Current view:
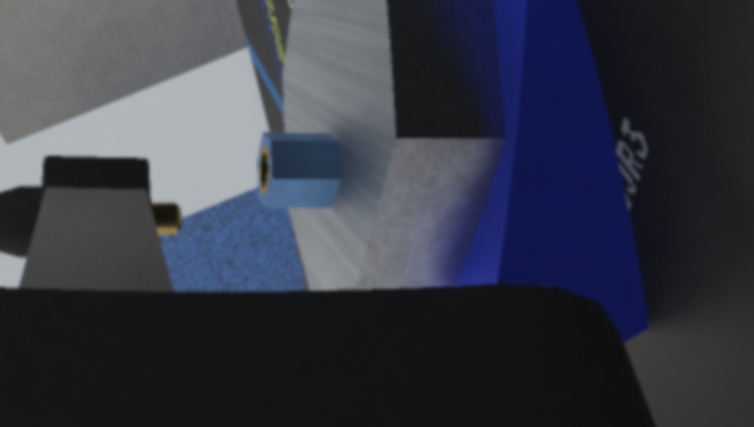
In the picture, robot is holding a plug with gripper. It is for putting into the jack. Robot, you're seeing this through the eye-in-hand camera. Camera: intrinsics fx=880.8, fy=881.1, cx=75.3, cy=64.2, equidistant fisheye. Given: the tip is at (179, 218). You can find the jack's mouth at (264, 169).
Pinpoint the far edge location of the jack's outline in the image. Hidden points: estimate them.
(260, 170)

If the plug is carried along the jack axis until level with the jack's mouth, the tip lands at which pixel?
(253, 219)

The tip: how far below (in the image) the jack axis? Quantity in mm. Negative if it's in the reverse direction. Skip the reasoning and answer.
8.1

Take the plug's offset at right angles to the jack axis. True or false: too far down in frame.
True

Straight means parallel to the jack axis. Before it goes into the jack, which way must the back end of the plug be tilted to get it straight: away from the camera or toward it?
The back end must be tilted 6° away from the camera.

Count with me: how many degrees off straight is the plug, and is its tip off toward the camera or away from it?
6 degrees, away from the camera.

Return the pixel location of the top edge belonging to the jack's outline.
(264, 151)

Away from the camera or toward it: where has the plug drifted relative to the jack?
Away from it

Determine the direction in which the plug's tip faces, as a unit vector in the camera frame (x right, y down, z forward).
[0.99, 0.00, 0.10]

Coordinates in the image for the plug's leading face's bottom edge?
(179, 229)

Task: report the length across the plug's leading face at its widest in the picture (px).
23 px

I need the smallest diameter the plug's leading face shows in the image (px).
5 px

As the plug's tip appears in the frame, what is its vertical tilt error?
Tip tilted up

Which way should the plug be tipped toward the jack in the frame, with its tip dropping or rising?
dropping

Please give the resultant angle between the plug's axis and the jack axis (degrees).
7 degrees
